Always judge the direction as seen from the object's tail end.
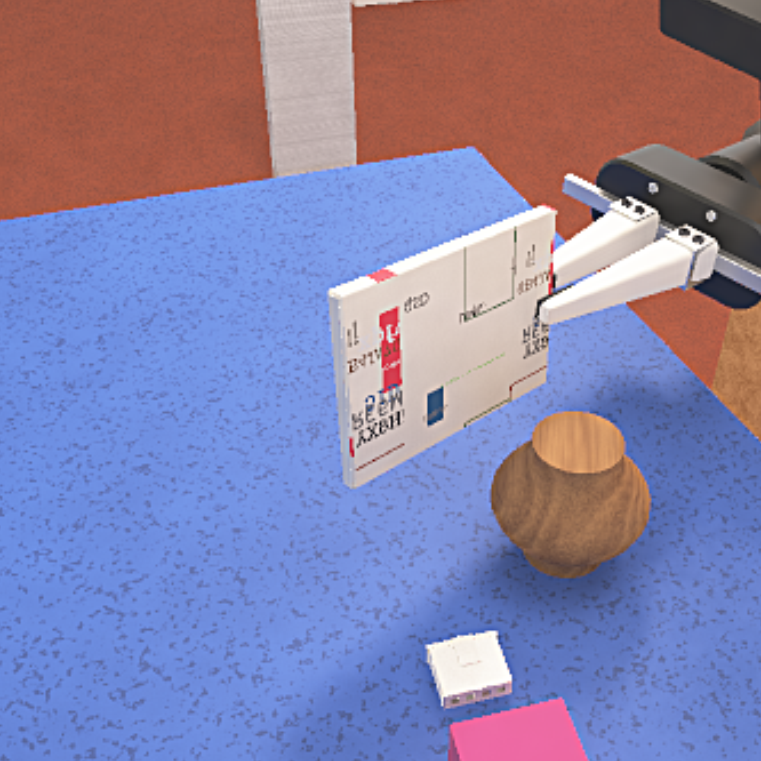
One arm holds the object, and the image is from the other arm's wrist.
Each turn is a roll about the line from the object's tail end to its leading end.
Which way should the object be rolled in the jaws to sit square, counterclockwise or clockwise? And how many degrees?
7° counterclockwise

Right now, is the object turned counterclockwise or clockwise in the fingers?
Clockwise
